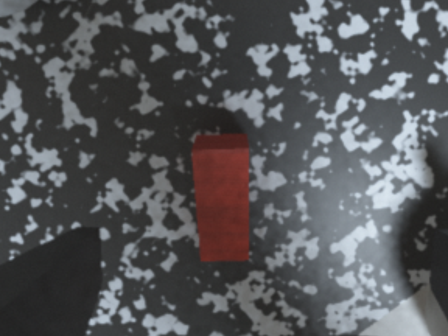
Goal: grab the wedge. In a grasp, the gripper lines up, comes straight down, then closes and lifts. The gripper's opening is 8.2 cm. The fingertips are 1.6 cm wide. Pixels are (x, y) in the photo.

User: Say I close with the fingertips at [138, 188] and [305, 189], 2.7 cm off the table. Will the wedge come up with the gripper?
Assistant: No.
